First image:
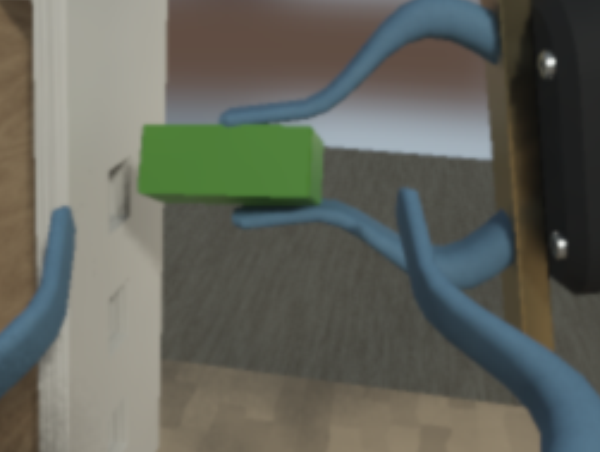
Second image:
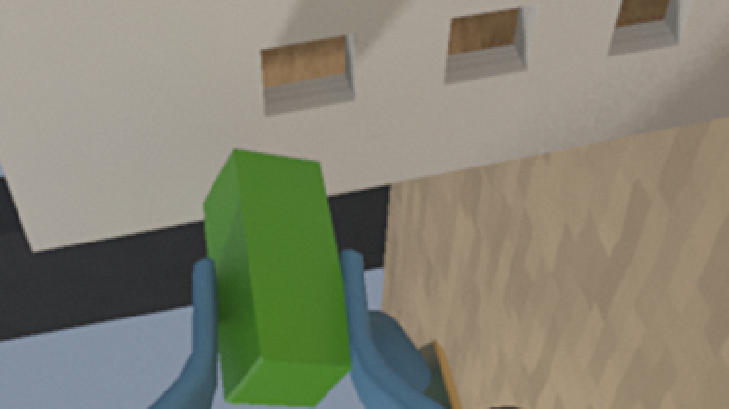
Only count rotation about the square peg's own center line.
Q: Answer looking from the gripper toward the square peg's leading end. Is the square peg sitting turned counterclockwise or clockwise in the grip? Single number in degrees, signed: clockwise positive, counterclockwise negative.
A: 24
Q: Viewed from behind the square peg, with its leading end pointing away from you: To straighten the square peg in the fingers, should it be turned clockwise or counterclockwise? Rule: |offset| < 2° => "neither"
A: counterclockwise
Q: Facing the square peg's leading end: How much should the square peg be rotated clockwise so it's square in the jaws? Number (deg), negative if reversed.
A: 24
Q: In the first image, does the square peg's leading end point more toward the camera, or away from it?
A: away
